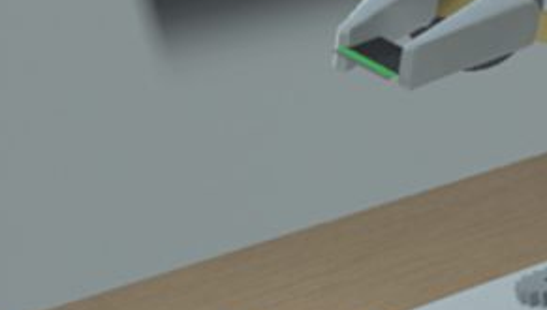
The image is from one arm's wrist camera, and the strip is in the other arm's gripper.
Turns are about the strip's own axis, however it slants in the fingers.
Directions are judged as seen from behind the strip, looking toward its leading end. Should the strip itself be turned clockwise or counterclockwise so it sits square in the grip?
Clockwise
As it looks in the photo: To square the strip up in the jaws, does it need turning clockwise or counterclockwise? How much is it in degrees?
Counterclockwise, 12°
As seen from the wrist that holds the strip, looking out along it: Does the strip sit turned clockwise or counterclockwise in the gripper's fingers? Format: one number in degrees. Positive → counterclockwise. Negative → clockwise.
+12
